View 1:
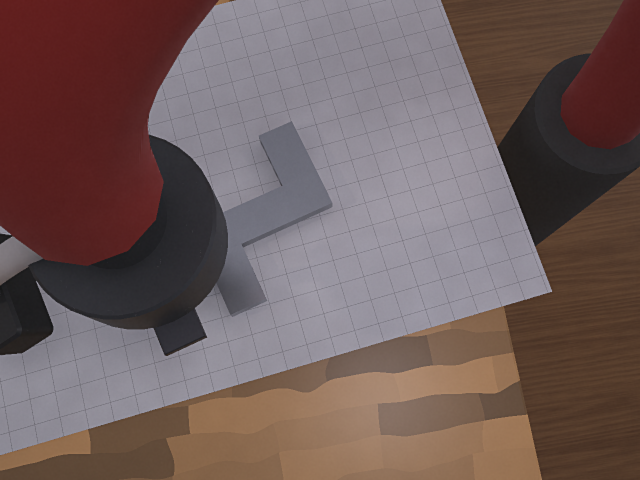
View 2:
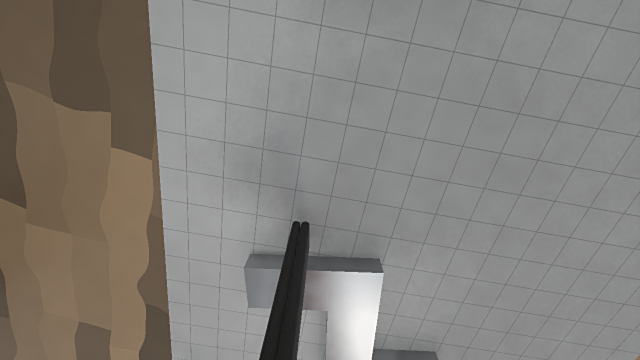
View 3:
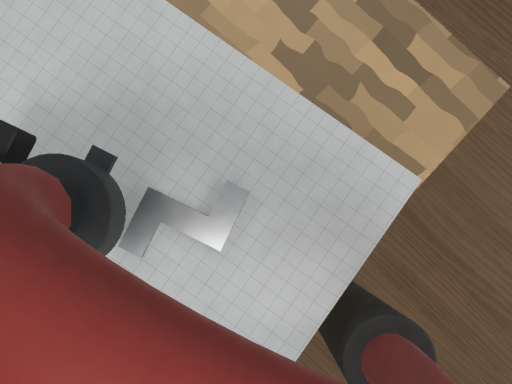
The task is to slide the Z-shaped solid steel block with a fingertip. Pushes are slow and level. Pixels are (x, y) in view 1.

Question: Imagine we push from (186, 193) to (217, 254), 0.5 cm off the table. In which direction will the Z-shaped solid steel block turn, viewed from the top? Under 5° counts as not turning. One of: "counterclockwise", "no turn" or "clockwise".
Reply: counterclockwise
